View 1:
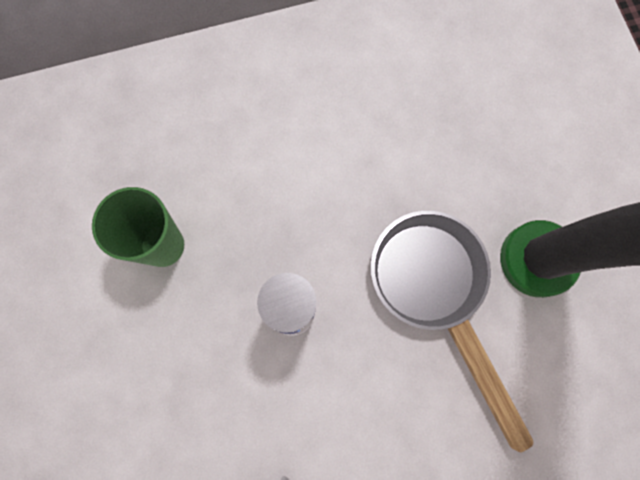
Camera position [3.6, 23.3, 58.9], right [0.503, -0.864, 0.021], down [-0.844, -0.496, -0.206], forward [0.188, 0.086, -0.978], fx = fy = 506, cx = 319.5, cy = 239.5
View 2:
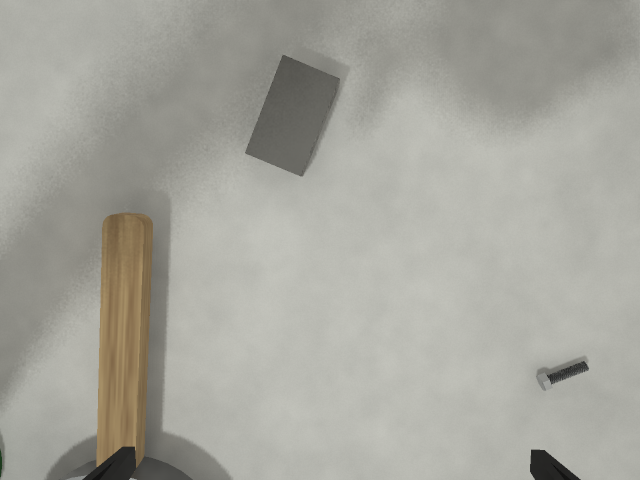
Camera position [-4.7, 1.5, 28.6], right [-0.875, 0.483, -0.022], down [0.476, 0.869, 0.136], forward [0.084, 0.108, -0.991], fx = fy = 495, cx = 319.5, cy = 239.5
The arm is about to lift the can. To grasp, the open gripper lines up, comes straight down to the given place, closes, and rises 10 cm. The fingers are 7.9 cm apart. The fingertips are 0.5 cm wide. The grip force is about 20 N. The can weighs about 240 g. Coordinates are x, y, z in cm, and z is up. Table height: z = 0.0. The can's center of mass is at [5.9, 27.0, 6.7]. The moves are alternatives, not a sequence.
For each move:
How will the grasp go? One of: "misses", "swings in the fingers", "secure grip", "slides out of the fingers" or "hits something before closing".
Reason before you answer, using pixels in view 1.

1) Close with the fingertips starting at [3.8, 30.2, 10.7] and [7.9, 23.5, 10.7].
Open fingertips: [246, 306] and [330, 305]
Their height above the table: 10.7 cm
Way in: clear.
The fingers overlap it by 2.7 cm from their tips.
Width at the pads: 5.2 cm
Once gripped, the pads press on it head-on.
Weight: about 240 g
Center of mass: [289, 307], 0.2 cm horizontally from the middle of where it's gripped
The pads can hold that.
Answer: secure grip

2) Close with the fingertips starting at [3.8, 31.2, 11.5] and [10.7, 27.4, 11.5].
Open fingertips: [236, 301] and [309, 257]
Their height above the table: 11.5 cm
Way in: clear.
The fingers overlap it by 1.9 cm from their tips.
They meet a corner or a slope.
That's too steep for friction to hold.
Answer: slides out of the fingers

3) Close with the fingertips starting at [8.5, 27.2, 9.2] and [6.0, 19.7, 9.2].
Open fingertips: [300, 281] and [353, 343]
Their height above the table: 9.2 cm
Way in: a finger hits the can at [297, 274].
Answer: hits something before closing

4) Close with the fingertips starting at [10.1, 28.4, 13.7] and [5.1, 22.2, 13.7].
Open fingertips: [296, 254] and [328, 337]
Their height above the table: 13.7 cm
Way in: clear.
Between the pads: nothing. They close 0.3 cm short of it.
Answer: misses

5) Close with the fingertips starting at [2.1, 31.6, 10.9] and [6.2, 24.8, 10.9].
Open fingertips: [224, 315] and [309, 313]
Their height above the table: 10.9 cm
Way in: a finger hits the can at [312, 314].
Answer: hits something before closing

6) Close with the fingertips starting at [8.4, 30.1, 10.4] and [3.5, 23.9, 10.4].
Open fingertips: [273, 266] and [302, 344]
Their height above the table: 10.4 cm
Way in: clear.
The fingers overlap it by 3.0 cm from their tips.
Width at the pads: 5.2 cm
Once gripped, the pads press on it head-on.
Weight: about 240 g
Center of mass: [289, 307], 0.1 cm horizontally from the middle of where it's gripped
The pads can hold that.
Answer: secure grip
